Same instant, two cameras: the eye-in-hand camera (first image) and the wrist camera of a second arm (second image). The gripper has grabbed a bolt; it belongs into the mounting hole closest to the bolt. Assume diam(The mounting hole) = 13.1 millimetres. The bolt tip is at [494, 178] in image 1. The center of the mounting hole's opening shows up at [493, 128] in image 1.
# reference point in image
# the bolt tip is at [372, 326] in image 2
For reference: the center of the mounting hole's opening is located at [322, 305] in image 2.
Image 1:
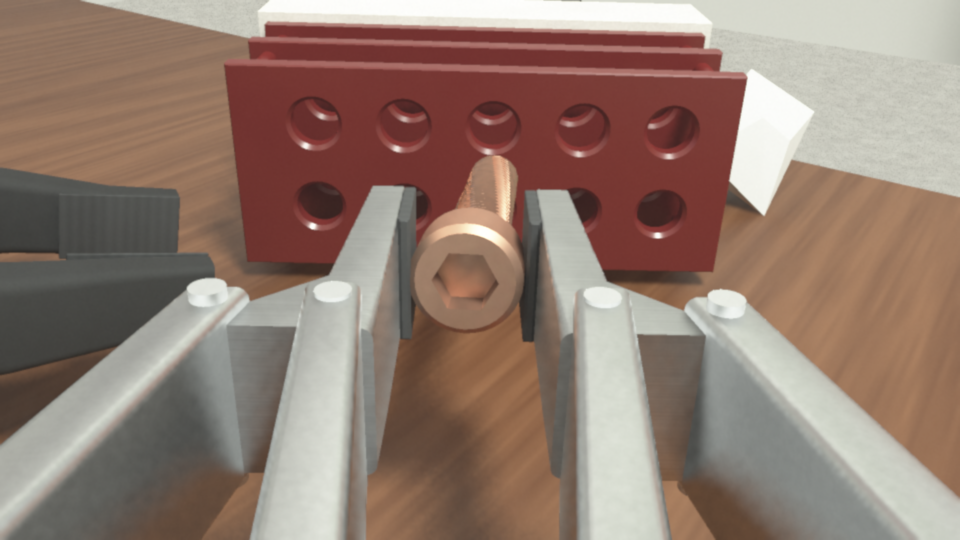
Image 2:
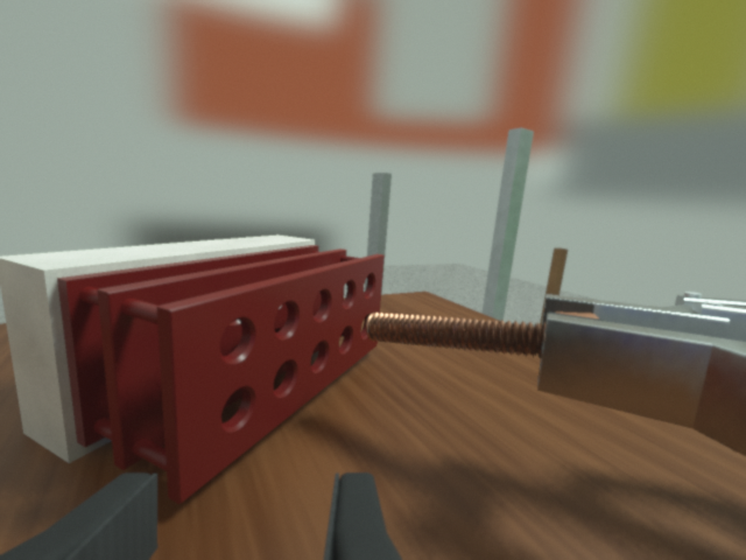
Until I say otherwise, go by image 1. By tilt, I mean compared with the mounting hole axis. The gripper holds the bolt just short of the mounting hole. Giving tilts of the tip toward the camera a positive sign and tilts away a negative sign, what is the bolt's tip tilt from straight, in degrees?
-10°
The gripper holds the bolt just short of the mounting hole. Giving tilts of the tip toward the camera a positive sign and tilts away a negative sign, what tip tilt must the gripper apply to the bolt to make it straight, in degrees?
+10°
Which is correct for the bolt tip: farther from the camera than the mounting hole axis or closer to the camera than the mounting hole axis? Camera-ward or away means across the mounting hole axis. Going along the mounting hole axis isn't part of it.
Farther
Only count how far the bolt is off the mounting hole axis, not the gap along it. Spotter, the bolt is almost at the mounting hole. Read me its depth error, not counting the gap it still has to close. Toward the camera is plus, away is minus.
-4 mm
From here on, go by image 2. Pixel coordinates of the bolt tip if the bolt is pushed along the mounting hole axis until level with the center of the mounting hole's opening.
[322, 315]
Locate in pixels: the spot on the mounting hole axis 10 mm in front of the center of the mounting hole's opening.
[342, 309]
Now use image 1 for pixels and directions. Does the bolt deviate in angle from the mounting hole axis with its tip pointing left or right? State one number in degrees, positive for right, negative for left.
4
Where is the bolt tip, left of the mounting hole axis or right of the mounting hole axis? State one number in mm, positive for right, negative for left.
0
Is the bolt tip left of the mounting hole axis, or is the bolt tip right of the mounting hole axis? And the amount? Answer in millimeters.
0 mm
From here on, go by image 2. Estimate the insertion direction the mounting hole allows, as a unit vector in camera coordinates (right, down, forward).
[-0.90, -0.16, 0.40]
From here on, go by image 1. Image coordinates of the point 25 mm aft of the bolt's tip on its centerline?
[487, 201]
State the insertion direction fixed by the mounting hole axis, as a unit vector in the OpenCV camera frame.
[0.00, -0.47, 0.88]
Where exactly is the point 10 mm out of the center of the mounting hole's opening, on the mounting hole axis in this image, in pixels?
[493, 140]
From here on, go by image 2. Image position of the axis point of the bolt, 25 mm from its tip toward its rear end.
[429, 331]
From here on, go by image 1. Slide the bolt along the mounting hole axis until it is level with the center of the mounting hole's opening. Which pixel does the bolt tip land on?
[492, 143]
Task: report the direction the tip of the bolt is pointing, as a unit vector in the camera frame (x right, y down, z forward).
[0.07, -0.31, 0.95]
